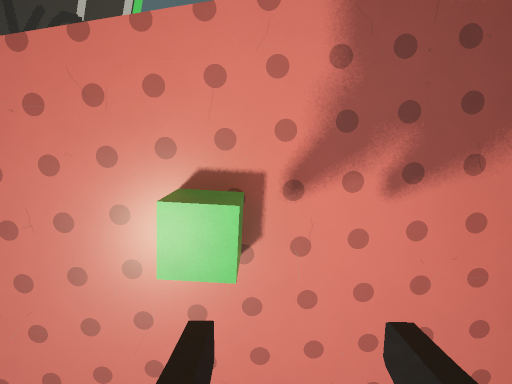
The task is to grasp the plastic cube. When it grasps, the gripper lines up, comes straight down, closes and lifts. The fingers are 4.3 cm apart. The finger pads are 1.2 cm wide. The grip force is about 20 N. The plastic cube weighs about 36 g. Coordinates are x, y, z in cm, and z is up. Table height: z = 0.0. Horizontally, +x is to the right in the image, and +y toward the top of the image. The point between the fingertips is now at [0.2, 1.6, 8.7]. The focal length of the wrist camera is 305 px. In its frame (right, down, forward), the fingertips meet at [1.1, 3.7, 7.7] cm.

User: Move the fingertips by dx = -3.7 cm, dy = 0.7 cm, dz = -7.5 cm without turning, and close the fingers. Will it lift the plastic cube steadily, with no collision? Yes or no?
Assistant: Yes

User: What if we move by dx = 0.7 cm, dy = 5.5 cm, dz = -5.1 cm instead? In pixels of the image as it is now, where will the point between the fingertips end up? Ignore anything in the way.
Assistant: [304, 125]

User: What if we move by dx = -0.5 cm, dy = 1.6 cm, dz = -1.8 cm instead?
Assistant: [275, 252]

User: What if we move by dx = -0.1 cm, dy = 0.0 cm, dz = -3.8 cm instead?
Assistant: [282, 274]
